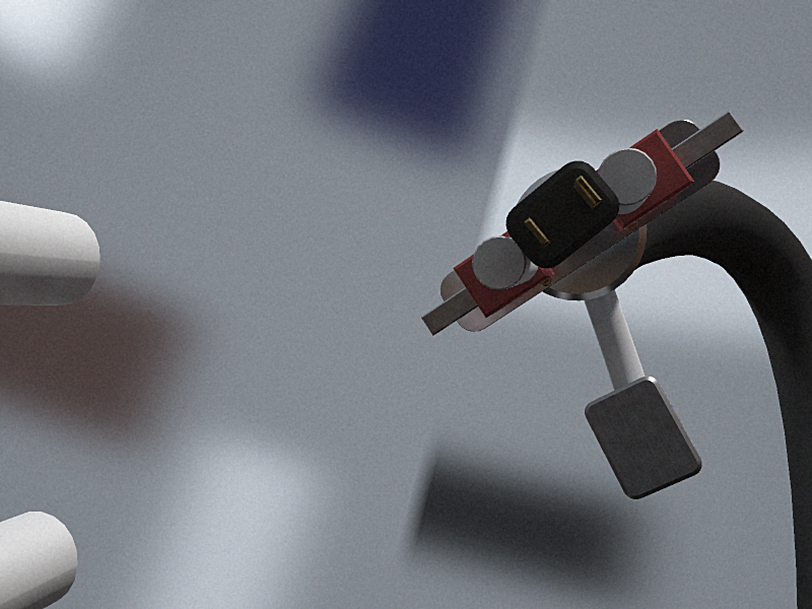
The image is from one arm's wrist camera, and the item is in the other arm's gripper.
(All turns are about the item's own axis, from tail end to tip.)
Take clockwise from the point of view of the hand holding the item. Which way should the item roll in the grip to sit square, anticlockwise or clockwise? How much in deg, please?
5° anticlockwise
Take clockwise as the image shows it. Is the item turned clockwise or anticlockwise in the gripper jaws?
Anticlockwise
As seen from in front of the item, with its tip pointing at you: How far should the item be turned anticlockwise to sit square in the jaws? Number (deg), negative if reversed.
-5
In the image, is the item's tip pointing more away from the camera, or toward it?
Toward
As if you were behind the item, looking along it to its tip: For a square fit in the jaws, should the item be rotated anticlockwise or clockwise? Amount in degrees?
5° anticlockwise
